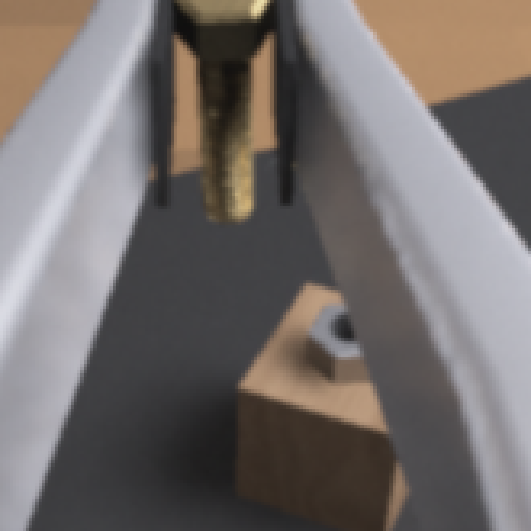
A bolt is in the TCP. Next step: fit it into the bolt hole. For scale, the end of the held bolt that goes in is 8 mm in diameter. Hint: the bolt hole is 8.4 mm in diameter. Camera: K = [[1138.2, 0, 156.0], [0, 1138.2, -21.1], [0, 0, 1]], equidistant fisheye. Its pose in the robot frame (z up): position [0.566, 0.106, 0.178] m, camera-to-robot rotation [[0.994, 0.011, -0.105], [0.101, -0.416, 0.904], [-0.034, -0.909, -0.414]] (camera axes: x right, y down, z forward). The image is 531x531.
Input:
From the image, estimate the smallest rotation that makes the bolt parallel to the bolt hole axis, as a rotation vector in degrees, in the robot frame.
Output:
[-19, 0, 0]
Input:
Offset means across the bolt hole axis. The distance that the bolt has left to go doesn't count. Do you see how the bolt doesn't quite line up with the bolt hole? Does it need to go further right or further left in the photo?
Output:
It needs to go further right.
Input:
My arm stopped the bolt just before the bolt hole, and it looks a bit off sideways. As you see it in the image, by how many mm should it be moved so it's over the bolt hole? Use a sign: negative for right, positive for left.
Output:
-22 mm
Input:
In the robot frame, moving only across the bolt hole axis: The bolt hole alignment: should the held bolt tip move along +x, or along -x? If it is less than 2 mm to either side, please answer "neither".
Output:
+x
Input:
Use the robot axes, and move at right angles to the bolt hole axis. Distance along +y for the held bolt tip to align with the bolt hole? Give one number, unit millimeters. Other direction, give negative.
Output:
9
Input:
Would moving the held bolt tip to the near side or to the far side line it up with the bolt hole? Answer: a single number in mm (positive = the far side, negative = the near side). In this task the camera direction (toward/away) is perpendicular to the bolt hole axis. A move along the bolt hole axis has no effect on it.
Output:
10
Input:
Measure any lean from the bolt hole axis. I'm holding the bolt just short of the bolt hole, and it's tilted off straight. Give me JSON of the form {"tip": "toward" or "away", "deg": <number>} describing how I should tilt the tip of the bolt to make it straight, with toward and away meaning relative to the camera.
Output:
{"tip": "toward", "deg": 19.3}
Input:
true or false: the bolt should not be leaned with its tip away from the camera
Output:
true
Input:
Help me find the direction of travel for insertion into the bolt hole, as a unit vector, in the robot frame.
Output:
[0.00, 0.00, -1.00]
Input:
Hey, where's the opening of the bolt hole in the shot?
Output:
(352, 327)
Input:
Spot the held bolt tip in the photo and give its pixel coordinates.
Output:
(227, 204)
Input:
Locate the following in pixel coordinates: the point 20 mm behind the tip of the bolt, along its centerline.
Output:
(226, 125)
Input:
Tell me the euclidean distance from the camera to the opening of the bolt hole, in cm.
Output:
21.0 cm
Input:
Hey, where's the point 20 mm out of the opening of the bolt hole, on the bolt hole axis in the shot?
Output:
(359, 241)
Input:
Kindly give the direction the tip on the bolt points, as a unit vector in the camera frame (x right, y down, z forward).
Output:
[0.06, 0.72, 0.69]
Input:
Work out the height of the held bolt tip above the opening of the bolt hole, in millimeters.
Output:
34
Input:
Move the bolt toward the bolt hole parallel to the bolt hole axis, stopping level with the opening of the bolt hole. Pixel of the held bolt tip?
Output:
(227, 360)
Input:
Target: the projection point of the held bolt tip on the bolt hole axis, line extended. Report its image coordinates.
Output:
(364, 173)
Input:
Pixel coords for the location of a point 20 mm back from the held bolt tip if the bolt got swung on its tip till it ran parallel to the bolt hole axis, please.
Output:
(227, 95)
